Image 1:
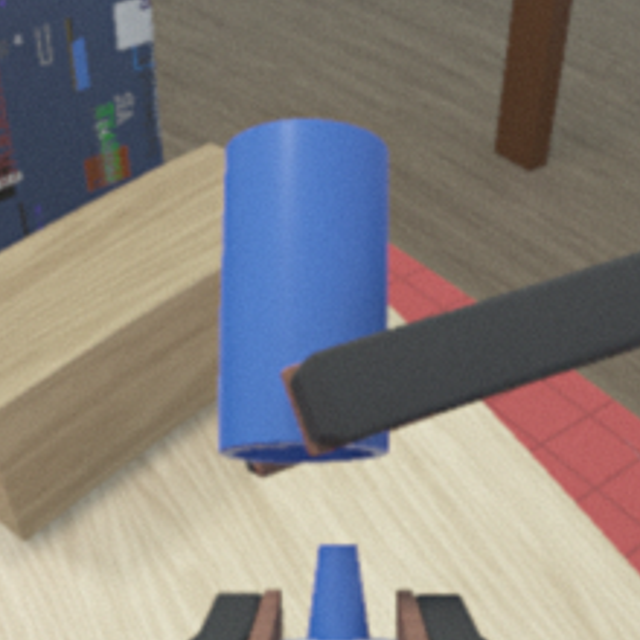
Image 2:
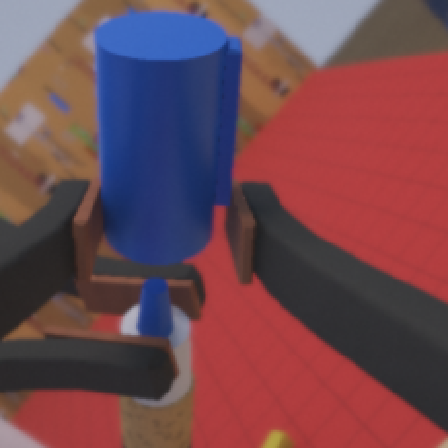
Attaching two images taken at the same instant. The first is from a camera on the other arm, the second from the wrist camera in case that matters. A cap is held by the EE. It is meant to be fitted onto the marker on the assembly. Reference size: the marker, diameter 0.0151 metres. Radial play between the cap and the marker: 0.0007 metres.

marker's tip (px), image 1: (338, 544)
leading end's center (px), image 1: (303, 454)
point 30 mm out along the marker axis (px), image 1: (337, 291)
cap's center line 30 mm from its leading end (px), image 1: (305, 209)
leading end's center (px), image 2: (158, 229)
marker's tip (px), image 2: (155, 285)
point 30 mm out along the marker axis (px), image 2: (155, 147)
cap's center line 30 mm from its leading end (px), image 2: (160, 78)
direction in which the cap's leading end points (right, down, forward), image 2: [-0.04, 0.81, 0.59]
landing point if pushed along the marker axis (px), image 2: (158, 271)
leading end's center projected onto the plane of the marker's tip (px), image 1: (304, 544)
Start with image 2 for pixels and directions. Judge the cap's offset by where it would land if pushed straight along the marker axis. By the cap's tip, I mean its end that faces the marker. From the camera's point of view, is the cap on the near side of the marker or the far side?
The far side.
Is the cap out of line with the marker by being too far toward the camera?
No
